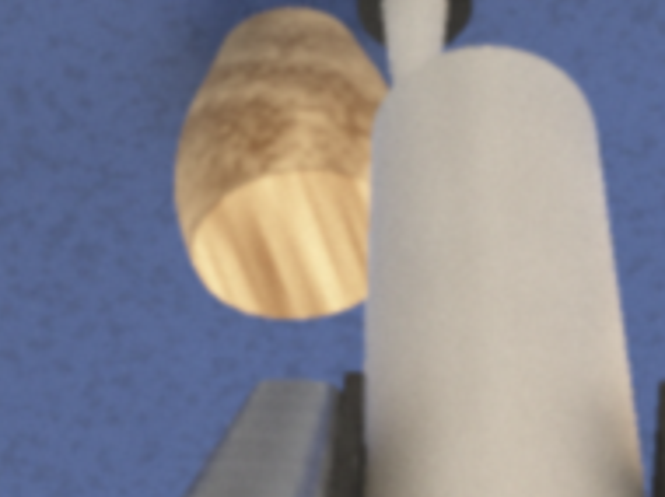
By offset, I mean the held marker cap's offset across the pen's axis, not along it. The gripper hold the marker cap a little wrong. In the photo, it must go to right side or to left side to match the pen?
Left side

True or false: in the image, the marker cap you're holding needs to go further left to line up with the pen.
True

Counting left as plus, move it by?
4 mm

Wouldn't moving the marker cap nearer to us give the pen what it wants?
Yes

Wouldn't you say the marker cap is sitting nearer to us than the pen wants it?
No

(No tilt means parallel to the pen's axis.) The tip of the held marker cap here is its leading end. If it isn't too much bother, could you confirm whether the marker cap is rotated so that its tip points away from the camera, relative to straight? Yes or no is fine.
Yes

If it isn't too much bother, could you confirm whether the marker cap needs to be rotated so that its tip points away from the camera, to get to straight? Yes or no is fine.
No
